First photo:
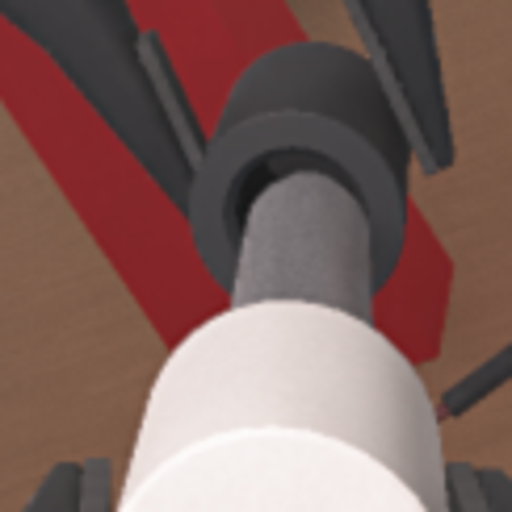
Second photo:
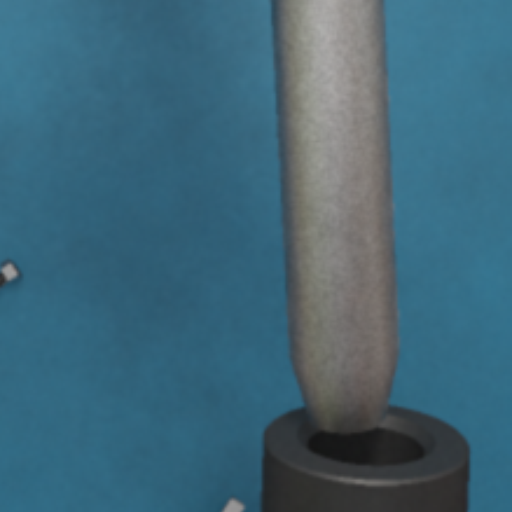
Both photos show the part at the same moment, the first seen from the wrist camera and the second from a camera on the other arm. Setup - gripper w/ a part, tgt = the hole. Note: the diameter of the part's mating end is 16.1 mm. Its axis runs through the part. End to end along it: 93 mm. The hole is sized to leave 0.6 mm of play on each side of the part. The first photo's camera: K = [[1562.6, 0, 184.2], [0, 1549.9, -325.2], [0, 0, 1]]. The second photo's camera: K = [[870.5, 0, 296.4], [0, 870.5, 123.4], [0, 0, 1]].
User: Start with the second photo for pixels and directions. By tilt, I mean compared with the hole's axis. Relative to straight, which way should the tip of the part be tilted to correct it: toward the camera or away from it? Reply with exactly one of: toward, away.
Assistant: toward
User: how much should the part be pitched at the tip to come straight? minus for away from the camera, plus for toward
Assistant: +2.6°
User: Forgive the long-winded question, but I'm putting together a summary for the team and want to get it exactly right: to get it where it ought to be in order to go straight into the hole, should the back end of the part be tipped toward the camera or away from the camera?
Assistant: Away
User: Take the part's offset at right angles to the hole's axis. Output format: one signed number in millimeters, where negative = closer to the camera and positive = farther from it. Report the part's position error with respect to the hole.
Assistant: -1.4
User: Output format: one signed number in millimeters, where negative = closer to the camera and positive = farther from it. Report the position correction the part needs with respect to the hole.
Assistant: 1.4
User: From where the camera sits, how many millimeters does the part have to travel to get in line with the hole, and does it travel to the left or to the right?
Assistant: 2.8 mm, to the right
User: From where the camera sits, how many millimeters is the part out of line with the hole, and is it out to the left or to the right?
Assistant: 2.8 mm, to the left
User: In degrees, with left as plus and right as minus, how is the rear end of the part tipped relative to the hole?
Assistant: +4.7°
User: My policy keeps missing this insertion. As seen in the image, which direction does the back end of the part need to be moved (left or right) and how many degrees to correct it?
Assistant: Right, 4.7 degrees
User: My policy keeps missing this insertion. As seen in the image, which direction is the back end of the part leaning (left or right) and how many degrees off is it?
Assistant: Left, 4.7 degrees
